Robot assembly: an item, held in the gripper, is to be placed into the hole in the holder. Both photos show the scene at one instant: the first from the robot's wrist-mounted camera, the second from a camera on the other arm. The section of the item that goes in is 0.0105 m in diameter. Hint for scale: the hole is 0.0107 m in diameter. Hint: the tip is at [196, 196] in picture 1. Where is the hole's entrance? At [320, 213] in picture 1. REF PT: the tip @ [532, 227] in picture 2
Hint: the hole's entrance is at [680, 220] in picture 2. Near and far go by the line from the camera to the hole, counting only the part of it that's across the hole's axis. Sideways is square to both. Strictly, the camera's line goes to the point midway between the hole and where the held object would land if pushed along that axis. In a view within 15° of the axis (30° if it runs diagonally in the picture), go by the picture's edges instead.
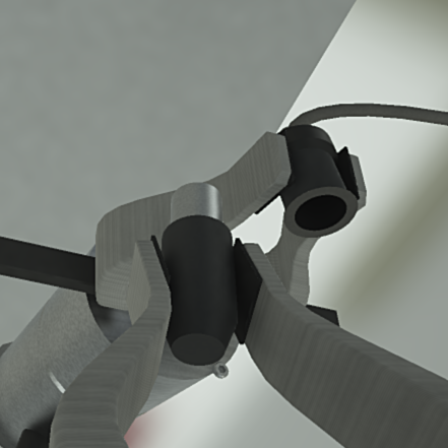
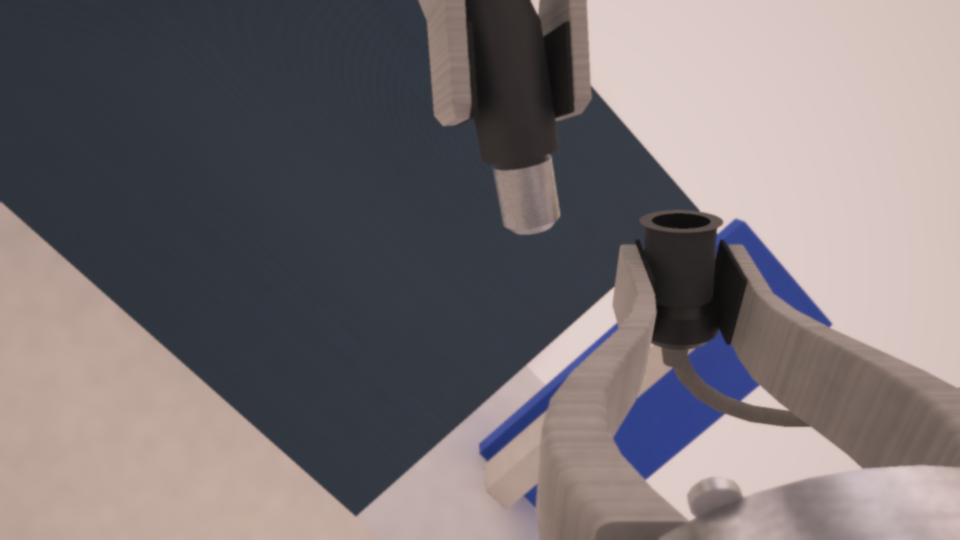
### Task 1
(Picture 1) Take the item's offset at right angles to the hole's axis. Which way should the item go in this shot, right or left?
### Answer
It should go right.
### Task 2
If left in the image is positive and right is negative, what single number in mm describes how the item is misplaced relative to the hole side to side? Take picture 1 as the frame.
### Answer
+23 mm
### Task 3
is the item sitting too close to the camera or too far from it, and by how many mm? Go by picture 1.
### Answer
too close to the camera, 17 mm
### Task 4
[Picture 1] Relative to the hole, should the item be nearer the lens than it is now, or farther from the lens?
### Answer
Farther
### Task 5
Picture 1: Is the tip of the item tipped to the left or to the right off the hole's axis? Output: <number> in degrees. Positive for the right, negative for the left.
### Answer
+7
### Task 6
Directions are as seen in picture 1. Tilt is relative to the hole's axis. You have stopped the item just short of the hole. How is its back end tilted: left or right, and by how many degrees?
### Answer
Left, 7°
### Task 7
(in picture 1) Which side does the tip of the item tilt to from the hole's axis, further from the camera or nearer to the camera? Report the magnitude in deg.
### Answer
4° further
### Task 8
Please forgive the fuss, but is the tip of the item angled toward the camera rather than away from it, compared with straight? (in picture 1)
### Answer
No
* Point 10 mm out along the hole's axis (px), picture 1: [333, 244]
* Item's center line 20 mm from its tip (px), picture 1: [196, 261]
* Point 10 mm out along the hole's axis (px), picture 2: [683, 168]
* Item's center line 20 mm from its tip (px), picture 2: [514, 118]
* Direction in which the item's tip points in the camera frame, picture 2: [0.19, 0.91, 0.36]
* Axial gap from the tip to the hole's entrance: 2 mm
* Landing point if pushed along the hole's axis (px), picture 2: [533, 235]
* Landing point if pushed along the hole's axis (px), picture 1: [195, 192]
